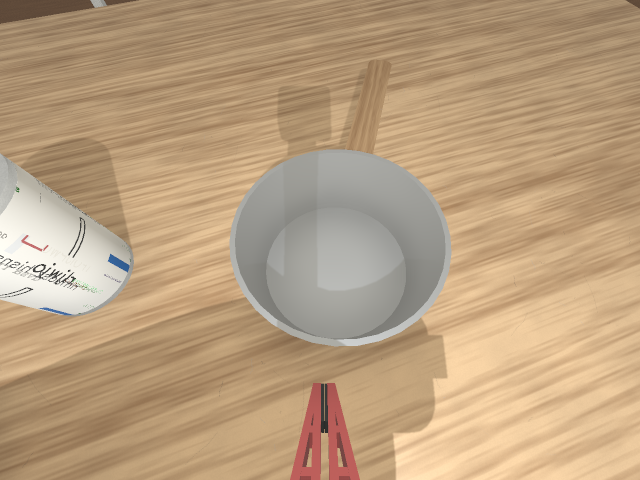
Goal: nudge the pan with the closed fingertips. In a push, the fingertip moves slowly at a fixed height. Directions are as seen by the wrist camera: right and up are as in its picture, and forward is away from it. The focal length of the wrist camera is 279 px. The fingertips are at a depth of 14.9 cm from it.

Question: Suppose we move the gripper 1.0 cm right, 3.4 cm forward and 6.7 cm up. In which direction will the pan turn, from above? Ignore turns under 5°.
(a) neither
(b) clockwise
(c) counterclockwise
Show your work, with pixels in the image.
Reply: The push goes from (324, 388) to (338, 259).
In the image, it goes mostly up.
The center of mass is at (338, 246). Projected to the push's height, it's at (340, 227).
The push's line passes through the center of mass.
Pushing up, through the center of mass, slides it with almost no turn.
Answer: a
